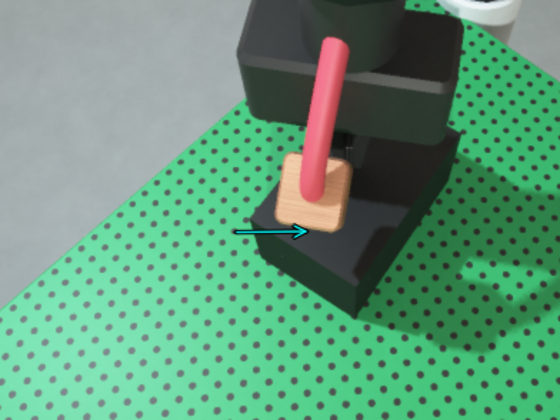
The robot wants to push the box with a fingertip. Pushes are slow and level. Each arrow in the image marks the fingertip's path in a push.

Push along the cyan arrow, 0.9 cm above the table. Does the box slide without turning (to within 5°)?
No
